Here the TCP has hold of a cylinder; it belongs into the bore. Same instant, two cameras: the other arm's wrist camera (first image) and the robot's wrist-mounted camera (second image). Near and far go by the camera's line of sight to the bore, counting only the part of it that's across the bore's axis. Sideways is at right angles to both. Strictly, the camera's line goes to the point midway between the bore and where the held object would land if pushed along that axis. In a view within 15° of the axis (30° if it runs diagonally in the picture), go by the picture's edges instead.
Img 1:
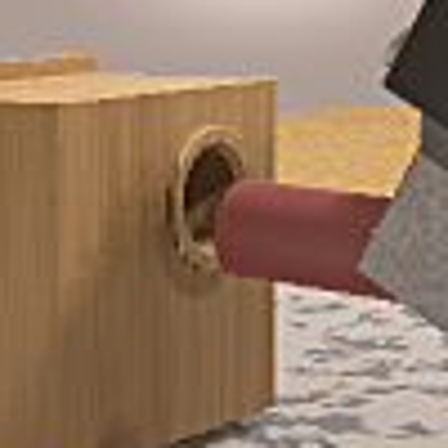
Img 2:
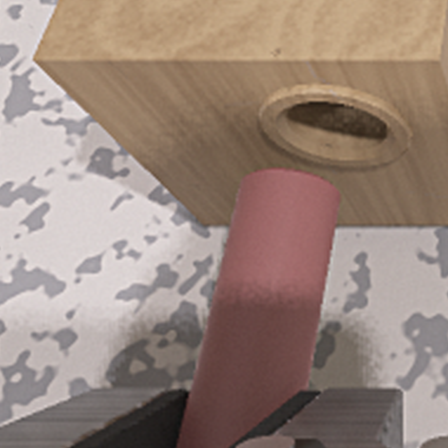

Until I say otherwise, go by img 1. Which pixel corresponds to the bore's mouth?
(215, 198)

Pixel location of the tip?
(237, 227)

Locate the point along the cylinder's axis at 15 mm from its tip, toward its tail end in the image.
(344, 242)

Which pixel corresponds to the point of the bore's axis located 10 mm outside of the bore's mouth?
(282, 204)

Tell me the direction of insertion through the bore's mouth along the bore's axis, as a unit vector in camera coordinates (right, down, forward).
[-0.67, -0.05, 0.74]

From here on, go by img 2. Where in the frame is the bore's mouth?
(336, 132)

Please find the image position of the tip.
(292, 186)

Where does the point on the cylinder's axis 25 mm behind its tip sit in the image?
(252, 379)

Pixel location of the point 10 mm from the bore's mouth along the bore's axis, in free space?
(322, 200)

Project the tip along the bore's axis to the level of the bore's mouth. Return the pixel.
(302, 142)

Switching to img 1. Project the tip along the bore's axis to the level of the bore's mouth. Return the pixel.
(192, 222)

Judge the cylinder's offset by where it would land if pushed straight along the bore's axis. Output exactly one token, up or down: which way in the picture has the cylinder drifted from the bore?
down

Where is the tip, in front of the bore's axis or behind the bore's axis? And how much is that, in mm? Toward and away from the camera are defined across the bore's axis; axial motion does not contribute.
in front, 4.9 mm

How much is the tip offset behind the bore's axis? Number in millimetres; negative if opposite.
-4.9

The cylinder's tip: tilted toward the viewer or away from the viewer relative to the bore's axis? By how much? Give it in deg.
0 degrees

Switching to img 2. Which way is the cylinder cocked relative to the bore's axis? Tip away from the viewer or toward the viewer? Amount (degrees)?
toward, 2 degrees
